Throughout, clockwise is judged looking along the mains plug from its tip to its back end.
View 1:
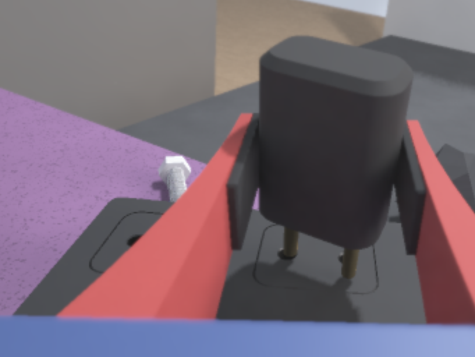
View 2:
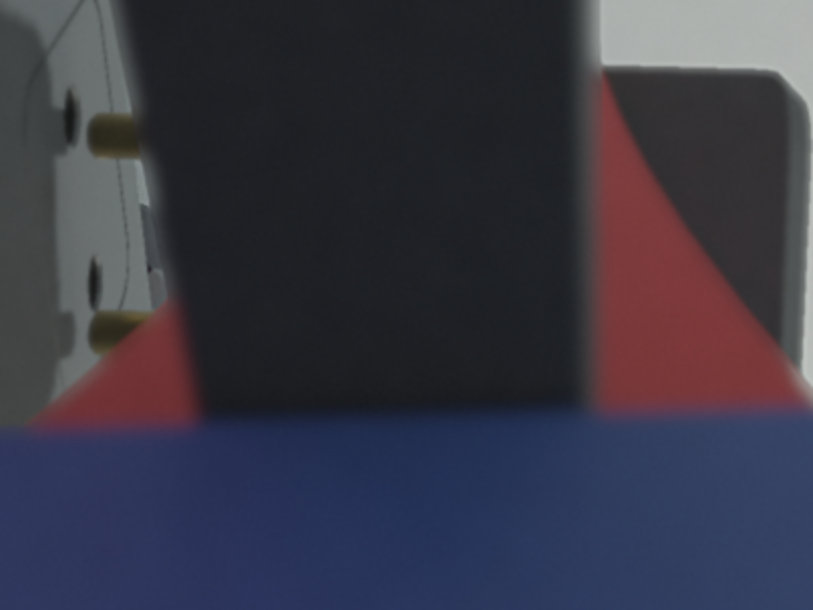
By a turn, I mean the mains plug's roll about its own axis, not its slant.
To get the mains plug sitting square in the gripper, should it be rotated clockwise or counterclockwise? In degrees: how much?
Clockwise, 22°
